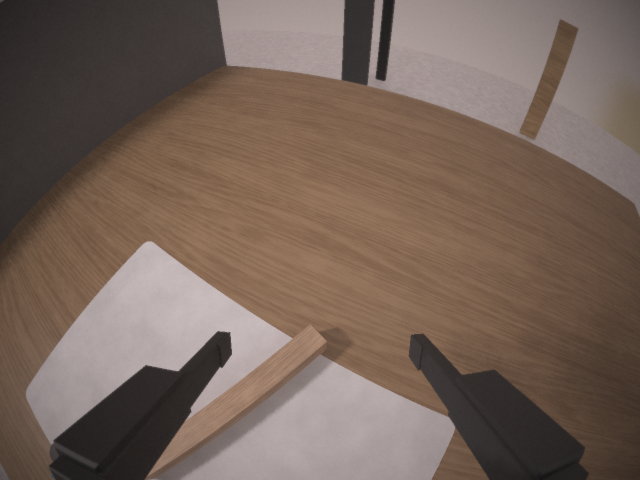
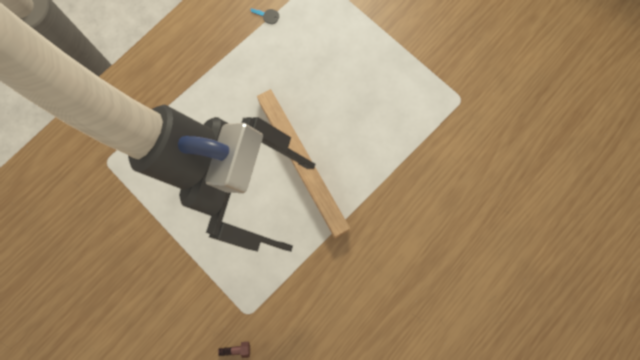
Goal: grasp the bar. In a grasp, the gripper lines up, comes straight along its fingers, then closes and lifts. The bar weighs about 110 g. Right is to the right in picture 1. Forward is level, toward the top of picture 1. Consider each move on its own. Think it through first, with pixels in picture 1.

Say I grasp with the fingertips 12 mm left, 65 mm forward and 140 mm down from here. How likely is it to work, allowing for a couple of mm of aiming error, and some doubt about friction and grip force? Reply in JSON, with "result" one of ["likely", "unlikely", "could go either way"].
Open fingertips: (264, 323) and (351, 325)
Their height above the table: 30 mm
Way in: clear.
The fingers overlap it by 4 mm from their tips.
They meet a corner or a slope.
That's too steep for friction to hold.
Answer: {"result": "unlikely"}

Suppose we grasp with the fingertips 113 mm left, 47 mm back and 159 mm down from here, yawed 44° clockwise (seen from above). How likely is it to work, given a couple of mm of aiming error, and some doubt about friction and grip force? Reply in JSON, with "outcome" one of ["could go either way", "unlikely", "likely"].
Open fingertips: (182, 392) and (235, 460)
Their height above the table: 11 mm
Way in: clear.
The fingers overlap it by 29 mm from their tips.
Width at the pads: 25 mm
Once gripped, the pads press on it head-on.
Weight: about 110 g
Center of mass: (226, 411)
The pads can hold that.
Answer: {"outcome": "likely"}

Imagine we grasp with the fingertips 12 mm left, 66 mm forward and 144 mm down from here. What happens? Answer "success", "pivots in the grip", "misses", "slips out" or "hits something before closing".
Open fingertips: (265, 323) and (352, 324)
Their height above the table: 26 mm
Way in: clear.
The fingers overlap it by 9 mm from their tips.
They meet a corner or a slope.
That's too steep for friction to hold.
Answer: slips out
